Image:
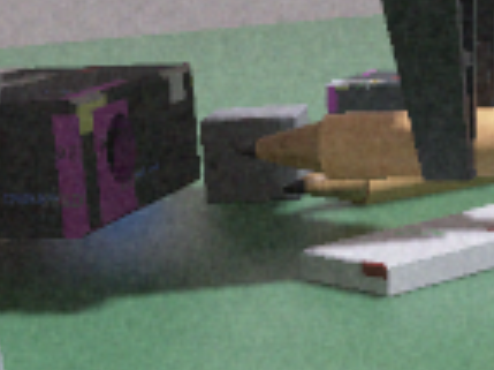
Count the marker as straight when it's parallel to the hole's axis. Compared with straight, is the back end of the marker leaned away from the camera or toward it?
Away from the camera
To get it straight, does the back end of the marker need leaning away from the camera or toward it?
Toward the camera
